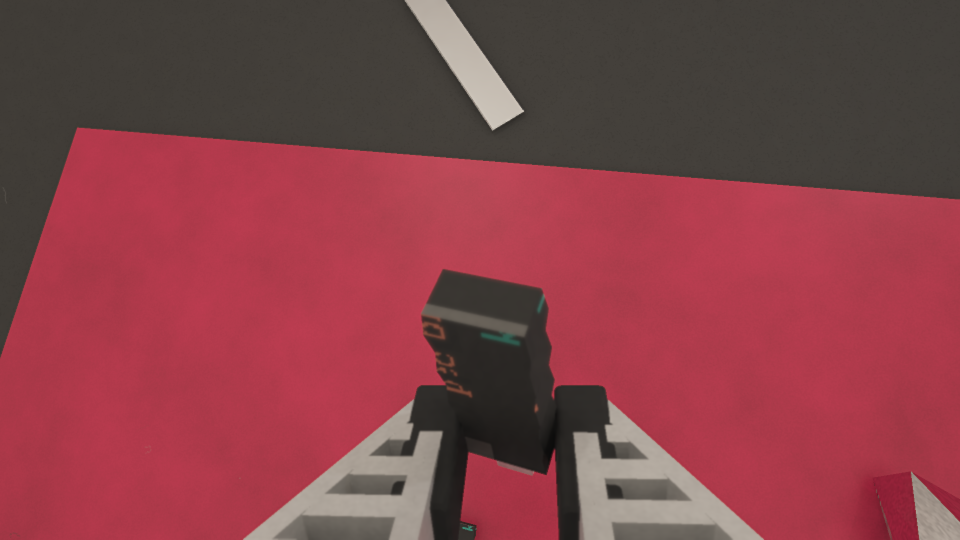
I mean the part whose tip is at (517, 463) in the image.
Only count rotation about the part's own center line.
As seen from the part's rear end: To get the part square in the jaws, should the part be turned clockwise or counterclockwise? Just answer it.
counterclockwise
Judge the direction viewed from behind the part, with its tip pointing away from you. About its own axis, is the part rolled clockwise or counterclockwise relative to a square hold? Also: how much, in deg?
clockwise, 17°
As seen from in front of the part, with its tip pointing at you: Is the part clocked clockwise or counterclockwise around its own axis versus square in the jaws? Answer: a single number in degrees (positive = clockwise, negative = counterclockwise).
-17
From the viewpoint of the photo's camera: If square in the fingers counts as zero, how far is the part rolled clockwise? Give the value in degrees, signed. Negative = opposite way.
+17
